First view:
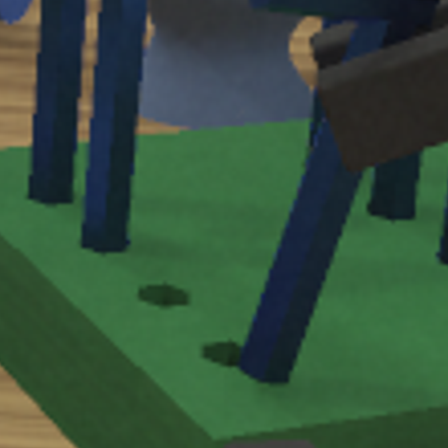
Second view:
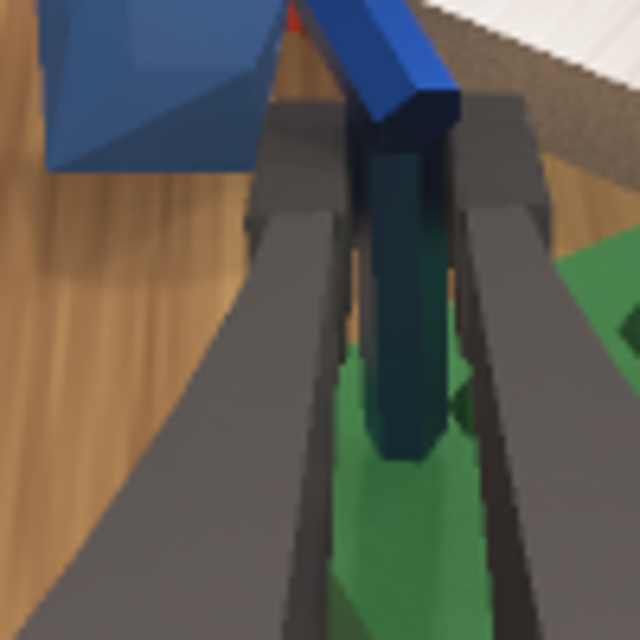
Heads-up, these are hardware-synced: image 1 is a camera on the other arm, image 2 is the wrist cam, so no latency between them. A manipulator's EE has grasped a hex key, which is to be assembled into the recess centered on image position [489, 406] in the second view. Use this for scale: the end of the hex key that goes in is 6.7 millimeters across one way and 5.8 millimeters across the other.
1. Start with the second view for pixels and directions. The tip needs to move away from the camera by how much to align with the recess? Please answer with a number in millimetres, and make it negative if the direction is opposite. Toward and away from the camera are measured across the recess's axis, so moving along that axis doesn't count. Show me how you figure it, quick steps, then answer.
The second view: tip at (405,431), recess at (489,406)
The first view: tip at (262,372), recess at (229,354)
Let g be the gap along the axis, d the offset away from the second view's camera, and s the offset to the right in the second view
s ≈ -6.8 mm
In the second view it looks -2.2 mm out along the axis: 0.64 g + 0.76 d + 0.02 s = -2.2
In the first view it looks -1.6 mm out along the axis: 0.91 g + 0.42 s = -1.6
Solving: g = 1.4 mm, d = -3.9 mm
Final answer: +3.9

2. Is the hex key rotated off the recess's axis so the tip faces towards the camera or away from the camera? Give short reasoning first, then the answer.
If it were straight, the hex key would be seen about 39° from end-on
It's seen about 28° from end-on
Its top leans 39 - 28 = 11° towards the camera, so its tip points away from the camera
Final answer: Away

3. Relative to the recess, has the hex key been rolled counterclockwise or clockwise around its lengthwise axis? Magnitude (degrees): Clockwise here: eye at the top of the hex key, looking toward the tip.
3° clockwise
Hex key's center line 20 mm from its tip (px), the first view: (318,214)
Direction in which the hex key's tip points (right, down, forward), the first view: [-0.23, 0.88, 0.42]
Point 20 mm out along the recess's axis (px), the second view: (495,234)
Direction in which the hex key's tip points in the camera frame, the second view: [-0.01, 0.68, 0.74]
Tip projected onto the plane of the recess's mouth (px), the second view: (405,442)
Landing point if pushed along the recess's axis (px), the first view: (261,383)

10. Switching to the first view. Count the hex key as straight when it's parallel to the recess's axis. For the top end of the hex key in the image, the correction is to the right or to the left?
left

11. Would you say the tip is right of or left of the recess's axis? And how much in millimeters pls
3.9 mm right

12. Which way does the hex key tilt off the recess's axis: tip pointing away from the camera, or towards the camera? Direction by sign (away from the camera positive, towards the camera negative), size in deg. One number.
0
